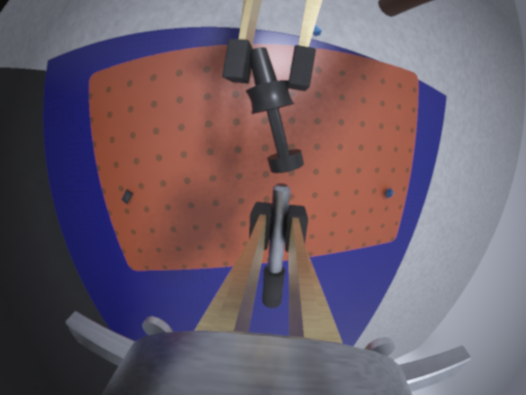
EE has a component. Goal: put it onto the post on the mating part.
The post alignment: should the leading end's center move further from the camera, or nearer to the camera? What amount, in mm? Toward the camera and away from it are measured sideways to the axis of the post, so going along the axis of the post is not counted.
Nearer, 6 mm
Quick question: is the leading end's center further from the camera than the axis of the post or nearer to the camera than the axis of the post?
Further
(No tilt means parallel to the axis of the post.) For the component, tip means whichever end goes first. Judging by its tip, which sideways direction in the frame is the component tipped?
Right
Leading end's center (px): [287, 167]
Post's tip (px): [282, 185]
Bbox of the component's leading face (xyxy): [270, 162, 304, 173]
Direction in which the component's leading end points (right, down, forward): [0.23, 0.89, 0.40]
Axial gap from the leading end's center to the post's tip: 8 mm
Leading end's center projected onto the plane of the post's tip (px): [286, 181]
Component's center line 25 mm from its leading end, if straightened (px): [291, 122]
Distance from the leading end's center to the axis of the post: 7 mm
